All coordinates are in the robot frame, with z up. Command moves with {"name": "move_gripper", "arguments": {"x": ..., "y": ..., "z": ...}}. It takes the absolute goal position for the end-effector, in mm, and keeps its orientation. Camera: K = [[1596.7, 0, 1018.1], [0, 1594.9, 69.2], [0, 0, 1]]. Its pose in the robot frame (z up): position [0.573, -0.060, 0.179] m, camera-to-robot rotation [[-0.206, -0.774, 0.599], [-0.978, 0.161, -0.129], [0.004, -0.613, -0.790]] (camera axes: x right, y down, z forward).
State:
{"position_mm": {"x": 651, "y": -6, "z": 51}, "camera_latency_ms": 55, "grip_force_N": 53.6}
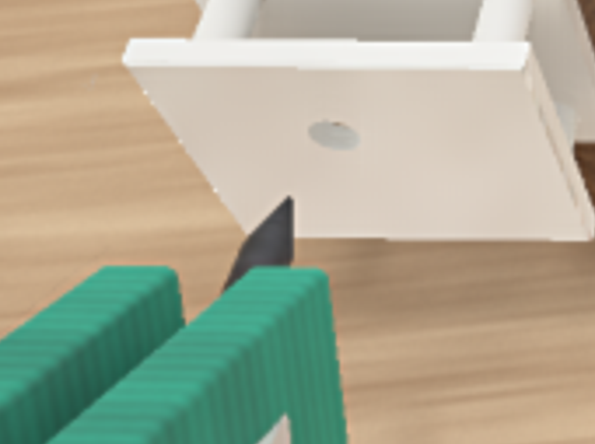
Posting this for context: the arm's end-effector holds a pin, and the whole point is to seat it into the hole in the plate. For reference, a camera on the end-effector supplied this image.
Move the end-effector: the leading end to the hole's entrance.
{"name": "move_gripper", "arguments": {"x": 662, "y": -8, "z": 46}}
